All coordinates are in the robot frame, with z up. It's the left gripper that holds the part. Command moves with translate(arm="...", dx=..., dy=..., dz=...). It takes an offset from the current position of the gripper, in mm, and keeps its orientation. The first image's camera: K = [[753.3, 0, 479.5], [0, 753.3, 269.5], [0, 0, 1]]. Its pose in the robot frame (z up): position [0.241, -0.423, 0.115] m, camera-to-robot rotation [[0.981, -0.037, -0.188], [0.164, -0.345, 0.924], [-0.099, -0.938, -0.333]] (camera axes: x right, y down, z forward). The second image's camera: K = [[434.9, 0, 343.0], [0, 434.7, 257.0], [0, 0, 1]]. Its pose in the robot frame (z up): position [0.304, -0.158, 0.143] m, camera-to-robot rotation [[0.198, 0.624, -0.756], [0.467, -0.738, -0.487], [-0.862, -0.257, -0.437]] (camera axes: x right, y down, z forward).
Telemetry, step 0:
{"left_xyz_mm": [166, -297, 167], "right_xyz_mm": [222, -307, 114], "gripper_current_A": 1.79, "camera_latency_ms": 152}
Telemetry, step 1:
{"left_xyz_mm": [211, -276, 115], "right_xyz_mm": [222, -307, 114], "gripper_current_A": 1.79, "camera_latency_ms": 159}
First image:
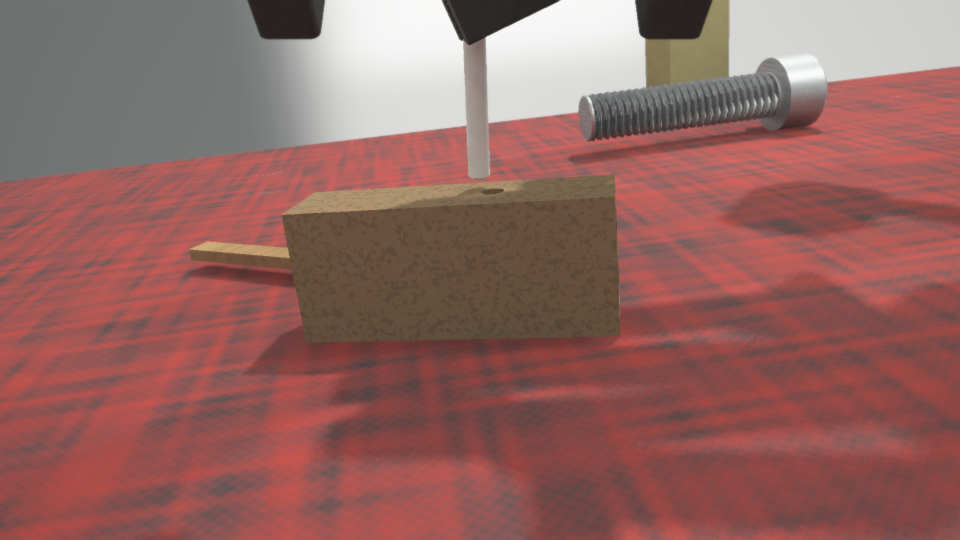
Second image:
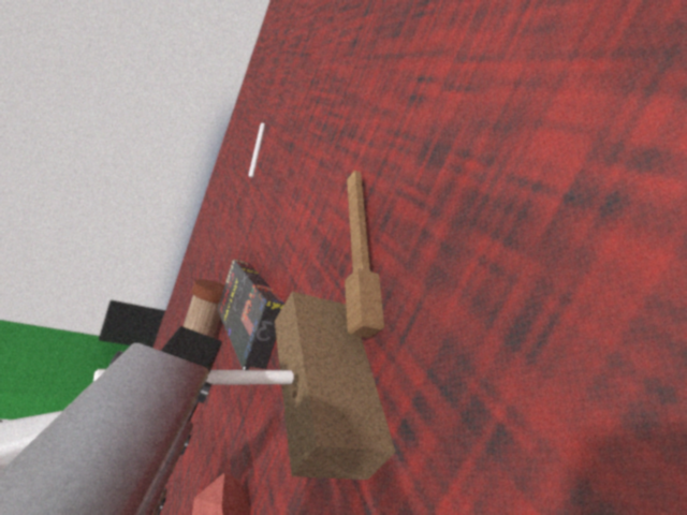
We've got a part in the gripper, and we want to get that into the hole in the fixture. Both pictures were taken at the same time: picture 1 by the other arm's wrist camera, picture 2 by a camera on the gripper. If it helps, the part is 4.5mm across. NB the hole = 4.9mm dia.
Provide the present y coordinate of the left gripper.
-276
